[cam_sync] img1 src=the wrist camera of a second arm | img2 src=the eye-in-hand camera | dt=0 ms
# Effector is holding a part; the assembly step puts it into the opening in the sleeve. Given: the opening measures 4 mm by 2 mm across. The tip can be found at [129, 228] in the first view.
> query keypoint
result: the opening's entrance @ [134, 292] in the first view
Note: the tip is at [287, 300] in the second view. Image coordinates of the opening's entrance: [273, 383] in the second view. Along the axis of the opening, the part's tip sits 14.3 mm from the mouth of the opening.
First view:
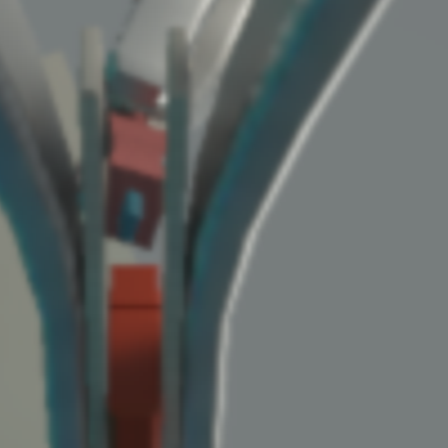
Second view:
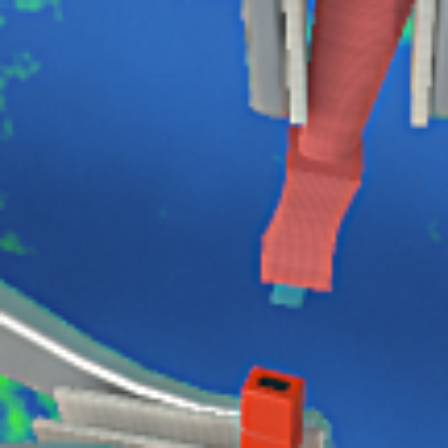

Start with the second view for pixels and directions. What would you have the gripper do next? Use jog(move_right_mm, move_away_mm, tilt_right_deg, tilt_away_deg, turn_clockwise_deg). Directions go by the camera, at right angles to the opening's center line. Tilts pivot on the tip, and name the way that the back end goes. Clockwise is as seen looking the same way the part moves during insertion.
jog(-1.3, -0.2, -9, 3, 17)

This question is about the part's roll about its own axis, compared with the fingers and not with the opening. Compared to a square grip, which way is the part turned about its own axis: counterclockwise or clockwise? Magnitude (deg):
Can't tell exactly from this view: probably between 21° clockwise and 12° counterclockwise. A closer look or another angle would help.
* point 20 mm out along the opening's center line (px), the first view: [134, 191]
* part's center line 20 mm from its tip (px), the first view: [130, 165]
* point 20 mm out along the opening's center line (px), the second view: [277, 265]
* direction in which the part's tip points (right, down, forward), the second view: [-0.23, 0.66, 0.72]
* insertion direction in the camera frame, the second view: [-0.08, 0.71, 0.70]
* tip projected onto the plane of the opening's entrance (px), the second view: [283, 383]
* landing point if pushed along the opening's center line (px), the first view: [128, 303]

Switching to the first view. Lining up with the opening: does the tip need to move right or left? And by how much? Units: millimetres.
1 mm right

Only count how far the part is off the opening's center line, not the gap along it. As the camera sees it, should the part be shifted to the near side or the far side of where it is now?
the near side
